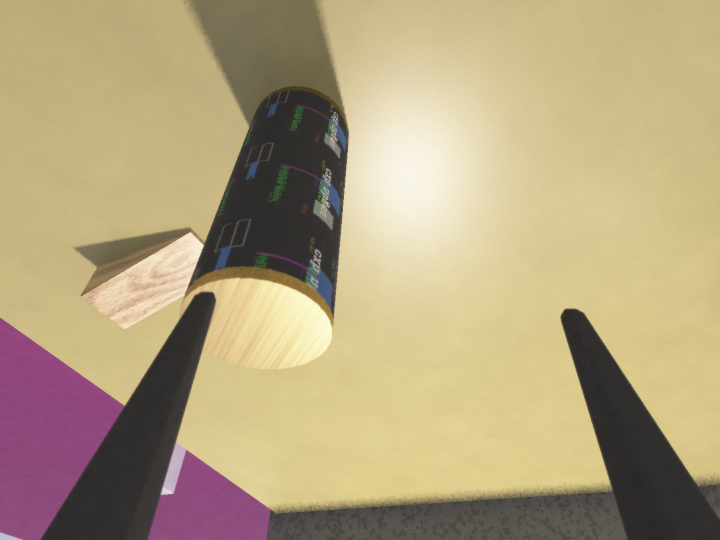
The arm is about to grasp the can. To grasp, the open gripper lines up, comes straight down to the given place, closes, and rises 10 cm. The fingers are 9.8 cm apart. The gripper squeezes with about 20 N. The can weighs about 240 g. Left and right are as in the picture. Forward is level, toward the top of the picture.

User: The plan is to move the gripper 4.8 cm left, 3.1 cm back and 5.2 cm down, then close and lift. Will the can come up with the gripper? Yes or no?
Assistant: Yes
